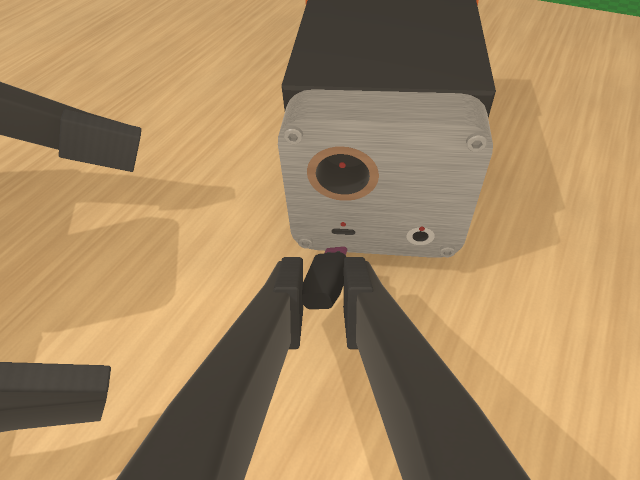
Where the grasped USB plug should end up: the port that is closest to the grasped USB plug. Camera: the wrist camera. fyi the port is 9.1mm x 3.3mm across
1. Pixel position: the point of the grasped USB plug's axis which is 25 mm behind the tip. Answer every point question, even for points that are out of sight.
[318, 296]

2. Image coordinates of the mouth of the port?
[343, 231]

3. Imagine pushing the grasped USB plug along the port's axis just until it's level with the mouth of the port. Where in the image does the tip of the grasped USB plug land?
[339, 229]

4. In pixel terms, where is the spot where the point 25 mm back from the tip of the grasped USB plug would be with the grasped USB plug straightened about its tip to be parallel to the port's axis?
[329, 310]

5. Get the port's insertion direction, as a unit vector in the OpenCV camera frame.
[0.11, -0.77, 0.63]

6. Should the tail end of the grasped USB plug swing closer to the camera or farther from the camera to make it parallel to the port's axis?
Farther

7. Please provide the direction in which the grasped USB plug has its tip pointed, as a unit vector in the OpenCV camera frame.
[0.25, -0.58, 0.78]

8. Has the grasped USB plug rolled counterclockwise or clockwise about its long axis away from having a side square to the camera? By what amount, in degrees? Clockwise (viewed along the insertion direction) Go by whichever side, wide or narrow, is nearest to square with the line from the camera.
Counterclockwise, 33 deg

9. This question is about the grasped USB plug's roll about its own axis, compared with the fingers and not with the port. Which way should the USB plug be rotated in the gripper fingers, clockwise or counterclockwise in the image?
Clockwise

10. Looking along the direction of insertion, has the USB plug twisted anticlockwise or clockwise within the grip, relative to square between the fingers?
anticlockwise

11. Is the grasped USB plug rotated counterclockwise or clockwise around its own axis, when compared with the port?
Counterclockwise

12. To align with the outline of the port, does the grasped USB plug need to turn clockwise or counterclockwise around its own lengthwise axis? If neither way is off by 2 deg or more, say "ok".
Clockwise

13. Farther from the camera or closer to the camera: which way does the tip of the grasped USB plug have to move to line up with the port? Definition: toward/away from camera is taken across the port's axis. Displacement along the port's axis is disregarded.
Farther

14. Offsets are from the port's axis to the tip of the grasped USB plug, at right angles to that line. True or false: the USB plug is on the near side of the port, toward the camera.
True

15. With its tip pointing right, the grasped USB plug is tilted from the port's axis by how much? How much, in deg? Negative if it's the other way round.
9

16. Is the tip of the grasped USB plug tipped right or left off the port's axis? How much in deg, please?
Right, 9 deg

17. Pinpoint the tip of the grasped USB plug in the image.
[336, 249]

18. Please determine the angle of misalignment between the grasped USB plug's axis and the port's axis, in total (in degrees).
16 deg
